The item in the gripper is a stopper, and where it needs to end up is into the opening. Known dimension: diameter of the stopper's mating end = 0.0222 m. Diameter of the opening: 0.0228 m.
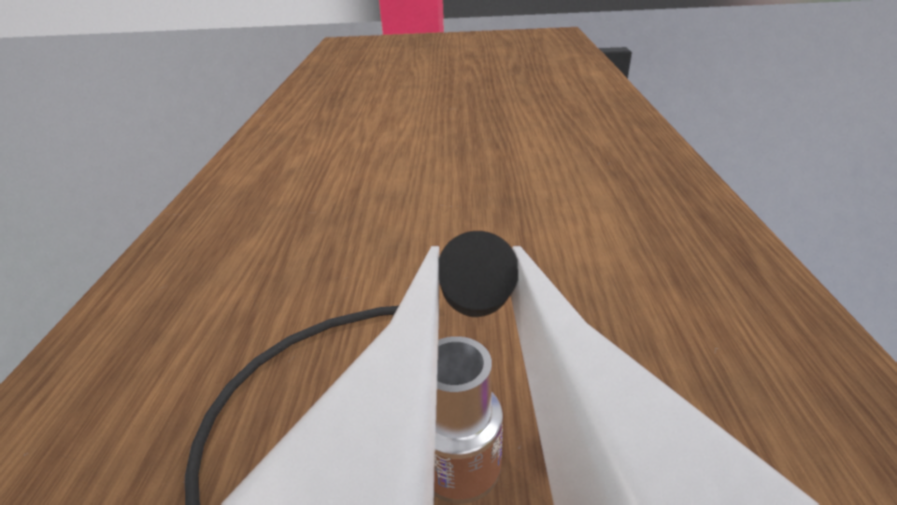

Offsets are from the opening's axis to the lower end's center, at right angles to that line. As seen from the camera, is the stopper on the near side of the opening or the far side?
near

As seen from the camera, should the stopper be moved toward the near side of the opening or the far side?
far

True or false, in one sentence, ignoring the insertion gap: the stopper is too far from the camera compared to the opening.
False, it is not too far from the camera.

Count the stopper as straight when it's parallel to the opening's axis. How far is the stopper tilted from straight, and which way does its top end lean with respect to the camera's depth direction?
36 degrees, top end toward the camera

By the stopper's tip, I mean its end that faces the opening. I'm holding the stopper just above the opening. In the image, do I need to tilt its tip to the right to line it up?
Yes

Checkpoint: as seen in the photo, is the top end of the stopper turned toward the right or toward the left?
right

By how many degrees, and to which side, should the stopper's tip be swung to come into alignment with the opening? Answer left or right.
2 degrees, right

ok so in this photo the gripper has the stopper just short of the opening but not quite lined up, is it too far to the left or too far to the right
too far to the right

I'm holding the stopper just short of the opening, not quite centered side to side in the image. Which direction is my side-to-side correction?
Leftward.

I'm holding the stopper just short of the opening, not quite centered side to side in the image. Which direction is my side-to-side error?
Rightward.
